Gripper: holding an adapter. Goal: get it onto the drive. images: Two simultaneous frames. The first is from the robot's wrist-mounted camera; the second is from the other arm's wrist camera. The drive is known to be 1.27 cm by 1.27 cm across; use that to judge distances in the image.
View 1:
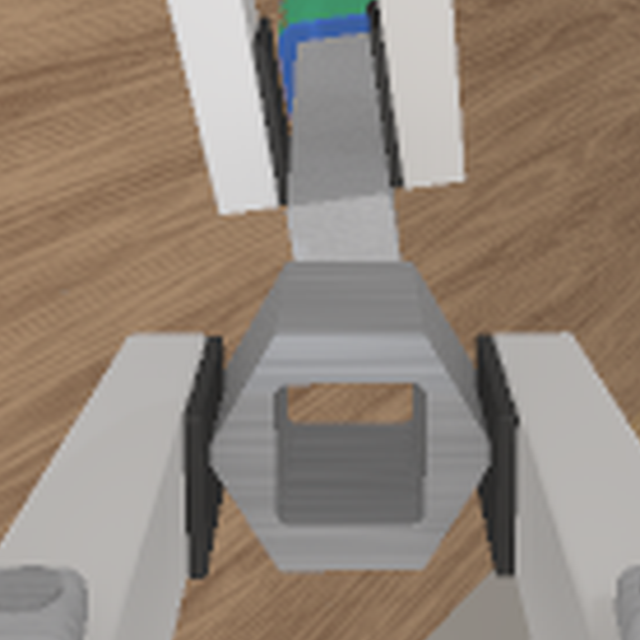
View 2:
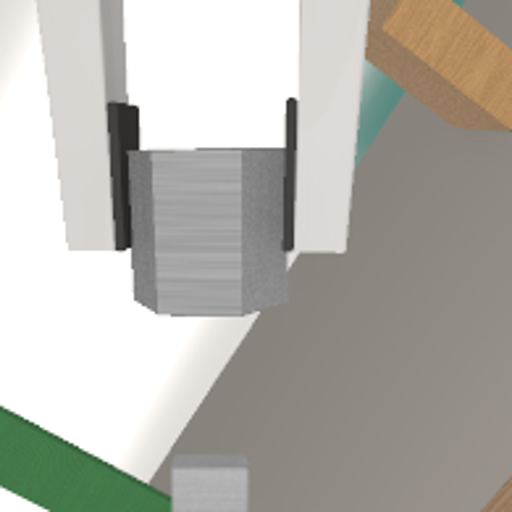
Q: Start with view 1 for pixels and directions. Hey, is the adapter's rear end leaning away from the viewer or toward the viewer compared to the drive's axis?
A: toward
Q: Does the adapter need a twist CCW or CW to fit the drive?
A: It needs an 8° twist CCW.
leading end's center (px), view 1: (349, 363)
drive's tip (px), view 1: (345, 247)
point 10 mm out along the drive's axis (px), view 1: (346, 287)
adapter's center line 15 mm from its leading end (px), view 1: (350, 419)
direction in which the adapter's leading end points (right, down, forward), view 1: [0.01, -0.24, 0.97]
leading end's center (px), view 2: (209, 302)
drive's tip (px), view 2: (210, 461)
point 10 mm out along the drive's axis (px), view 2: (210, 402)
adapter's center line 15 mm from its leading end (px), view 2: (207, 206)
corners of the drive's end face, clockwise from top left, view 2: (174, 454), (245, 454), (249, 468), (171, 468)
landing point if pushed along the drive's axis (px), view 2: (209, 460)
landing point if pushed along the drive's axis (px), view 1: (346, 248)
